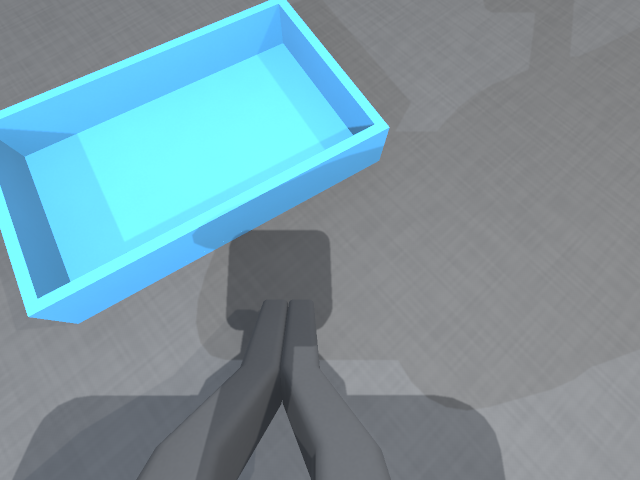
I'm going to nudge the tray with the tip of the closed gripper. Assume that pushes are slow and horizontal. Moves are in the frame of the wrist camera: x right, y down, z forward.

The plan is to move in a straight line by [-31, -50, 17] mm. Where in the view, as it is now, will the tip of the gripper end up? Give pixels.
[215, 183]

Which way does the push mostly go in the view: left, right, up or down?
up

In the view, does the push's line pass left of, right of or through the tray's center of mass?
Through it

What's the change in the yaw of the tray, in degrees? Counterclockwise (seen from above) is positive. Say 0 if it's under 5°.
0

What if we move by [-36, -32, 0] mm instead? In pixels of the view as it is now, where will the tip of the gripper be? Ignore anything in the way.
[184, 227]
